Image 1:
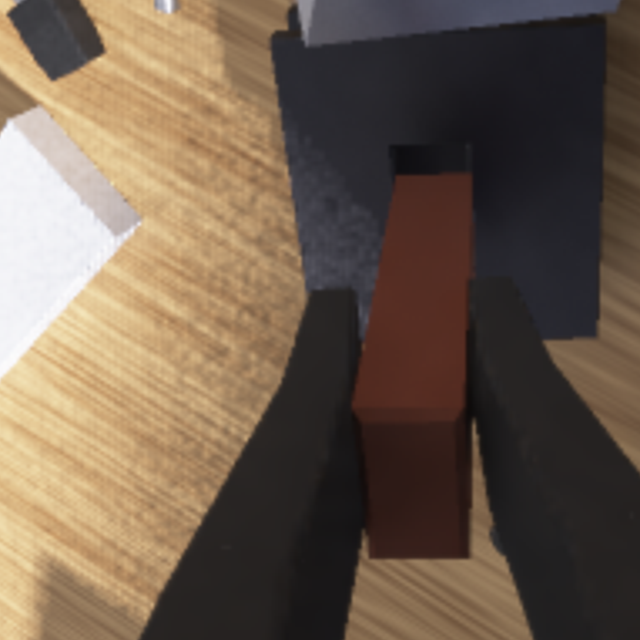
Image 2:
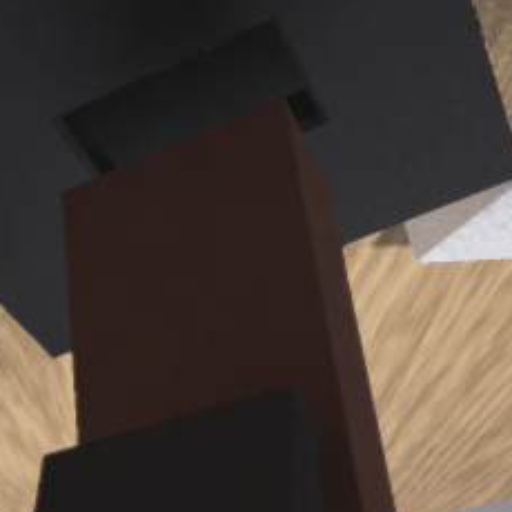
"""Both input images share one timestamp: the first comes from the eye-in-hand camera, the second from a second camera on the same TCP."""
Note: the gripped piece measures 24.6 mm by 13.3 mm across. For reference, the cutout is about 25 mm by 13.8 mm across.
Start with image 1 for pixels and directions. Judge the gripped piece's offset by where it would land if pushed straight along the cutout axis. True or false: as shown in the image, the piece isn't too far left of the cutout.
True
